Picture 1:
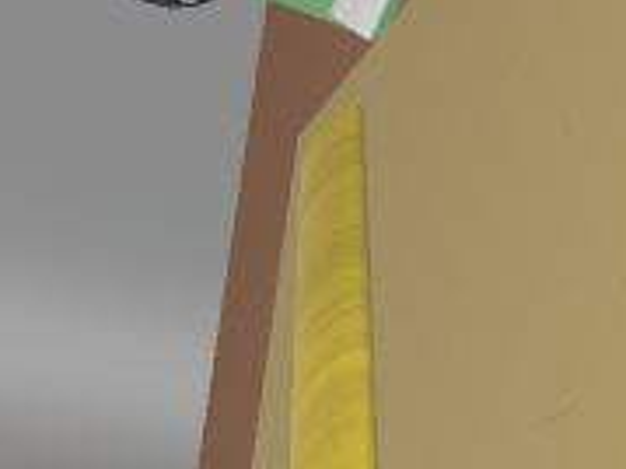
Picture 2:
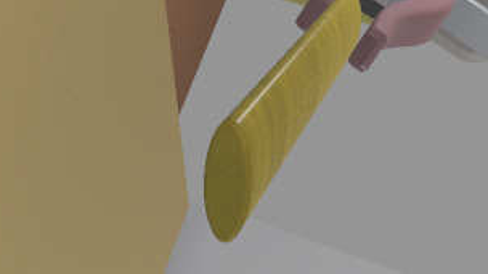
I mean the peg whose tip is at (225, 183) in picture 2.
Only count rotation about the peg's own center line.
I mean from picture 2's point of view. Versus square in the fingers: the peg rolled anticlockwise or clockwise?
Anticlockwise
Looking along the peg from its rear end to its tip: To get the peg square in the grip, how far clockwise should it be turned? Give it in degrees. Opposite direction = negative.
-30
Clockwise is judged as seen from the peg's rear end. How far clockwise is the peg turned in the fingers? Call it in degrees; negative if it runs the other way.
30
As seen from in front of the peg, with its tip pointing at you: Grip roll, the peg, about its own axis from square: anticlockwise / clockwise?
Anticlockwise
